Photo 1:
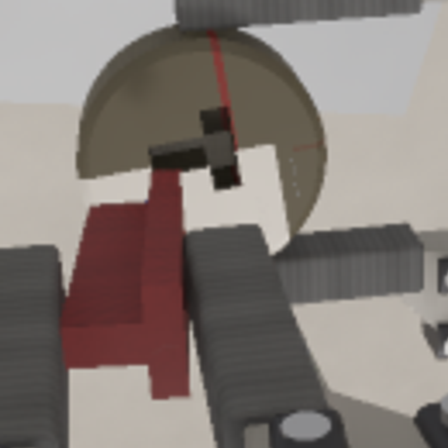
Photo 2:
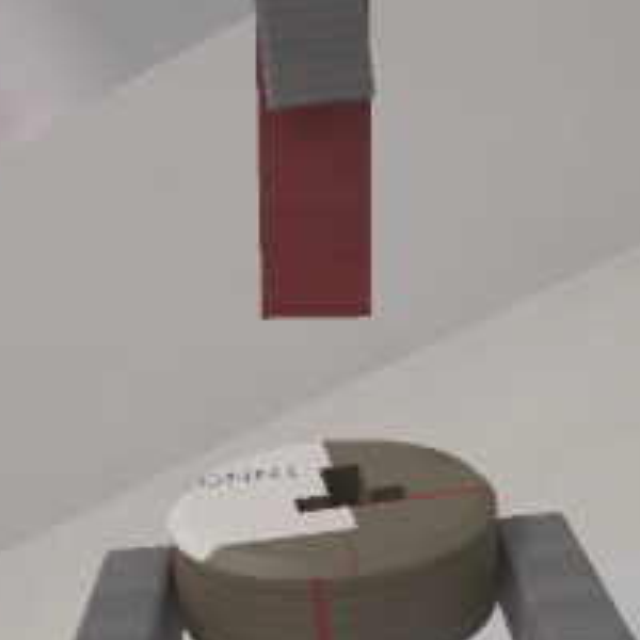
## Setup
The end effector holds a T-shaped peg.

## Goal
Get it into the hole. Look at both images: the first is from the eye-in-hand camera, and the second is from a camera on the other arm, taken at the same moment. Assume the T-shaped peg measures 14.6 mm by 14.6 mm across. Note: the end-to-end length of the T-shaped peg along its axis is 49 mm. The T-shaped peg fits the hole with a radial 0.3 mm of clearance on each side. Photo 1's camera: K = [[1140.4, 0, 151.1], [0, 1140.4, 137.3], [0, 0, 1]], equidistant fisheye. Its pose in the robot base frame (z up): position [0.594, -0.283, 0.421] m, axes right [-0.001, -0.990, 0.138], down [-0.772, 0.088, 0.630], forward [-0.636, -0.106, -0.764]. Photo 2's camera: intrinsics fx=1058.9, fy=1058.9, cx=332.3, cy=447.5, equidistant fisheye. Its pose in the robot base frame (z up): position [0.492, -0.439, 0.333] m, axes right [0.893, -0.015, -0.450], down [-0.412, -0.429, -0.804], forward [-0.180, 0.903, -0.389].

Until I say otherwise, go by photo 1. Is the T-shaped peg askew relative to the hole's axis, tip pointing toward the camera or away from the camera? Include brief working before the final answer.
If it were straight, the T-shaped peg would be seen about 21° from end-on
It's seen about 18° from end-on
Its rear end leans 21 - 18 = 3° toward the camera, so its tip points away from the camera
So: away
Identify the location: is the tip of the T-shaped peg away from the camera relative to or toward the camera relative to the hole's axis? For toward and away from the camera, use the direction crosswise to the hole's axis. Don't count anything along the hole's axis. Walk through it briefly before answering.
Photo 1: tip at [137, 217], hole at [193, 154]
Photo 2: tip at [315, 309], hole at [346, 485]
Let g be the gap along the axis, d the offset away from photo 1's camera, and s the offset to the right in photo 1
s ≈ -10.5 mm
In photo 1 it looks 7.8 mm out along the axis: 0.32 g + 0.94 d + 0.08 s = 7.8
In photo 2 it looks 24.7 mm out along the axis: 0.93 g - 0.03 d - 0.37 s = 24.7
Solving: g = 22.4 mm, d = 1.6 mm
So: away
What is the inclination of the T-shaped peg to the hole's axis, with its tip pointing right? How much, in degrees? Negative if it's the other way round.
3
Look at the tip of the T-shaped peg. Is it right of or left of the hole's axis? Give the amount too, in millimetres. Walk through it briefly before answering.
Tip at [137, 217], hole at [193, 154]
Gap along the axis ≈ 22.4 mm
Pushed straight in, it lands at [134, 171]
Its miss has a component of 60.1 px left
Scale that way ≈ 5.73 px/mm
Offset = 60.1 / 5.73 = 10.5 mm
So: 10.5 mm left
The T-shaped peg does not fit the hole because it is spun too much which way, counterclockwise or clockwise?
clockwise
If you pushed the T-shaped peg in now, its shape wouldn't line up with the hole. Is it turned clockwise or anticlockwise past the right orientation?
It's turned clockwise past it.
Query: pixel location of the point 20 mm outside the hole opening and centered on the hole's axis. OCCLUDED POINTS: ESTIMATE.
[201, 194]
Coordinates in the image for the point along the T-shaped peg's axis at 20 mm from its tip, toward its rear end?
[132, 261]
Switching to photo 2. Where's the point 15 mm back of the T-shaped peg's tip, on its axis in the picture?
[314, 201]
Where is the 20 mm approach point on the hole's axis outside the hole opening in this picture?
[334, 342]
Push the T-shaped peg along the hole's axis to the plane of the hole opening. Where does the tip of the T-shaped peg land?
[328, 459]
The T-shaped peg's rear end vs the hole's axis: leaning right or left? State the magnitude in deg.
4° right
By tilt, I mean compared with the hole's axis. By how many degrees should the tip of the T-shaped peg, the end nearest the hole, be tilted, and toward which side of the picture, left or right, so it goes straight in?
4° to the right
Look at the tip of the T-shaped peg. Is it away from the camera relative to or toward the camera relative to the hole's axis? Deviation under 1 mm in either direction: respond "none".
away
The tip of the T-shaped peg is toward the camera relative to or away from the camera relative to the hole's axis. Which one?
away
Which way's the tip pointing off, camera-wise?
Toward the camera.
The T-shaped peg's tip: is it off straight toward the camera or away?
Toward, by 3°.
